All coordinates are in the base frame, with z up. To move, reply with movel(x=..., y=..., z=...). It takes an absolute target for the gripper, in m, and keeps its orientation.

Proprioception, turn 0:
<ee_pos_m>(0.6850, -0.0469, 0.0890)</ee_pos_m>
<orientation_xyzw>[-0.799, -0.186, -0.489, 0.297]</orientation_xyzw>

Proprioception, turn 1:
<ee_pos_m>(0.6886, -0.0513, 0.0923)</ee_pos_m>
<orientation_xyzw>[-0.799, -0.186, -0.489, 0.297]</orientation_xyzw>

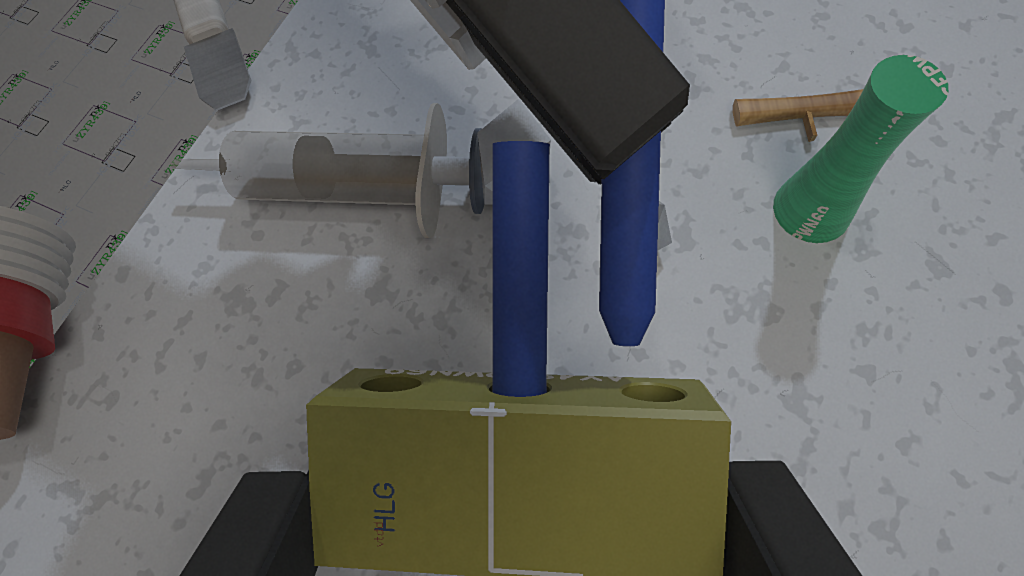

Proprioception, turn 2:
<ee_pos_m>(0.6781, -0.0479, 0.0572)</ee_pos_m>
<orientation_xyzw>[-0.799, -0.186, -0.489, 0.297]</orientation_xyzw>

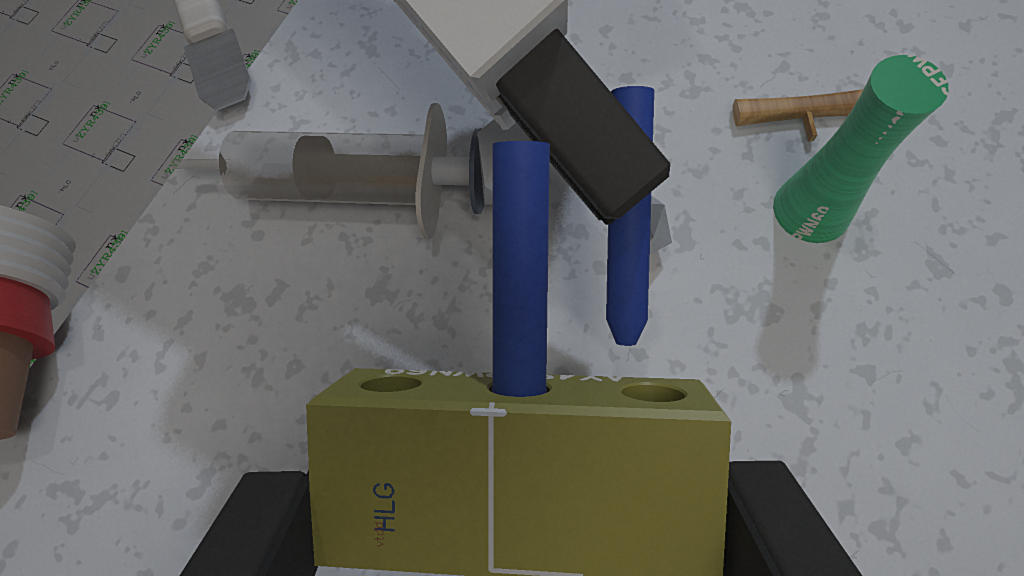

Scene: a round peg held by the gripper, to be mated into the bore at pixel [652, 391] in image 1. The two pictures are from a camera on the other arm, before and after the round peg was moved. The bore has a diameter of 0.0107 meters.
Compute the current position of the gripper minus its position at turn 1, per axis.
(-0.0105, 0.0034, -0.0351)
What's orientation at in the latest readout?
[-0.799, -0.186, -0.489, 0.297]
